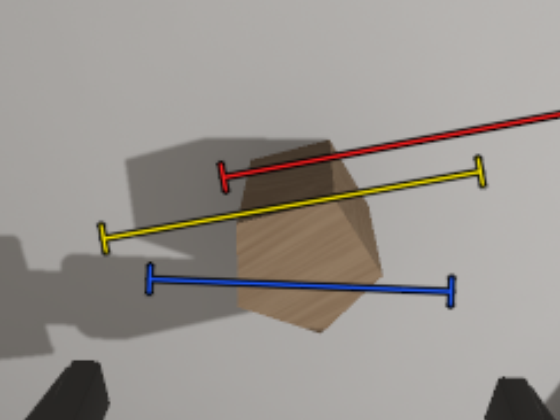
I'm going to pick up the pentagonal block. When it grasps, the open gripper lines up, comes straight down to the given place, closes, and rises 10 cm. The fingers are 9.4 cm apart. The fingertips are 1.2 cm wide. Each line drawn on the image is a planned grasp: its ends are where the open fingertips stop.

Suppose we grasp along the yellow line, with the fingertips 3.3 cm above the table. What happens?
It's held firmly, and lifts cleanly.
